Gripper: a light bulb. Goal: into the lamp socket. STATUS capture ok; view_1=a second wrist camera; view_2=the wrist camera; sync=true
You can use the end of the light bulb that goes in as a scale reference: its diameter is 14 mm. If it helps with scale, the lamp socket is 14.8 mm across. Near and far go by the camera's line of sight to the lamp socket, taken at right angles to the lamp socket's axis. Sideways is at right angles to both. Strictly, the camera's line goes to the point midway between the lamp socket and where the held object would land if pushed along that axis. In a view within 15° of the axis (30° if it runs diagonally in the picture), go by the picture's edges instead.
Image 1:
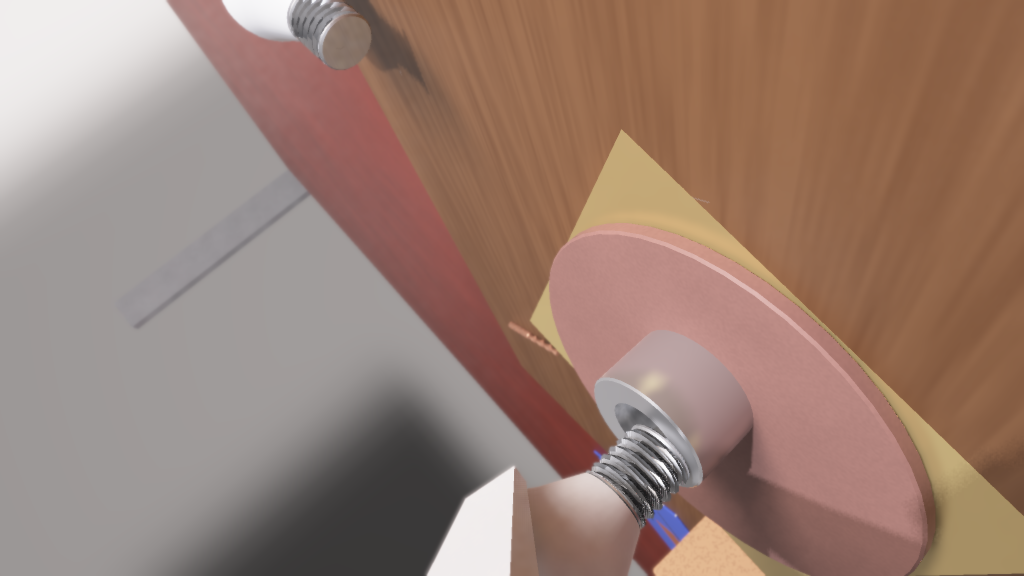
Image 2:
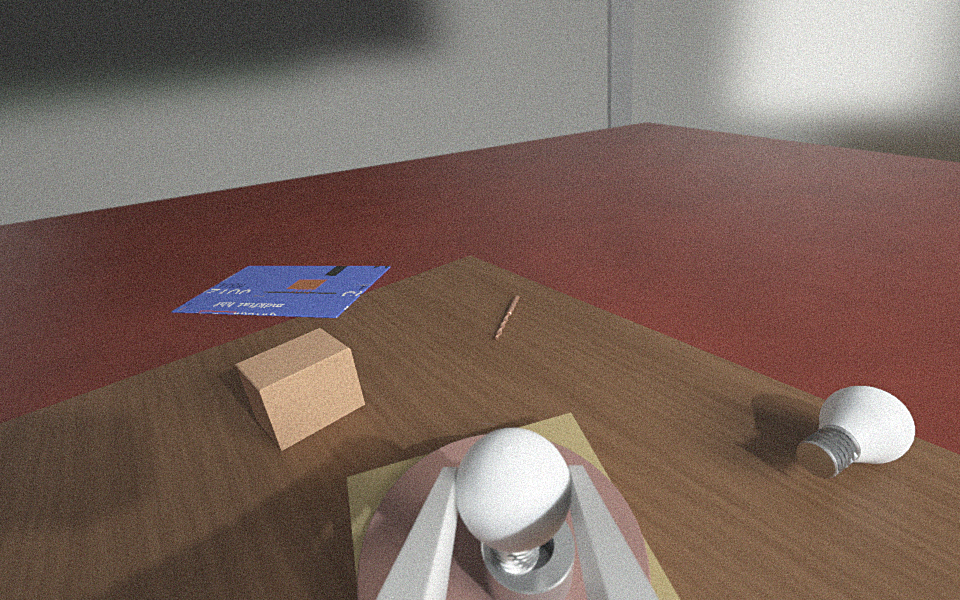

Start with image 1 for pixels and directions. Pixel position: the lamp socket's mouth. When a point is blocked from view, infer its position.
(644, 434)

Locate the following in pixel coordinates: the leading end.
(661, 451)

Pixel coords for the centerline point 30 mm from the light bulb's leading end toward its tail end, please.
(545, 568)

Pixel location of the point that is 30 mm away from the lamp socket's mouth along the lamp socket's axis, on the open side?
(528, 548)

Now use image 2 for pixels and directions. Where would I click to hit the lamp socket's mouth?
(528, 543)

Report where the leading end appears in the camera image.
(514, 550)

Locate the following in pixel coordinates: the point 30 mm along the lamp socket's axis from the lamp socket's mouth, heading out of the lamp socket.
(528, 481)

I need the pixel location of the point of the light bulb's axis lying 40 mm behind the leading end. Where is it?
(512, 464)

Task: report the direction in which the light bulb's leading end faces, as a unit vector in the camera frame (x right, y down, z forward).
[0.04, 0.80, 0.60]

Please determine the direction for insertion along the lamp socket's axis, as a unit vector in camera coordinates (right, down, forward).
[0.05, 0.80, 0.59]

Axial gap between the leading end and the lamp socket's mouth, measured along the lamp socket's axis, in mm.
0.2 mm

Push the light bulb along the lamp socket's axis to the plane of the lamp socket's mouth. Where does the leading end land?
(514, 550)

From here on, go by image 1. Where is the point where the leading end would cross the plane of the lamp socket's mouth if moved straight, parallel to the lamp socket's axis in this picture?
(661, 450)

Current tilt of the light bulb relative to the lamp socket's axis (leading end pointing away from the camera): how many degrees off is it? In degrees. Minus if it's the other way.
0

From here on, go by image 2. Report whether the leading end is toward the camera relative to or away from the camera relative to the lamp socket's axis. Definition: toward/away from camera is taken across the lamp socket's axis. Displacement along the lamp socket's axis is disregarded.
toward

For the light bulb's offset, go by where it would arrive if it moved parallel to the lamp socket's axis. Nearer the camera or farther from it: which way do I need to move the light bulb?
Farther from it.
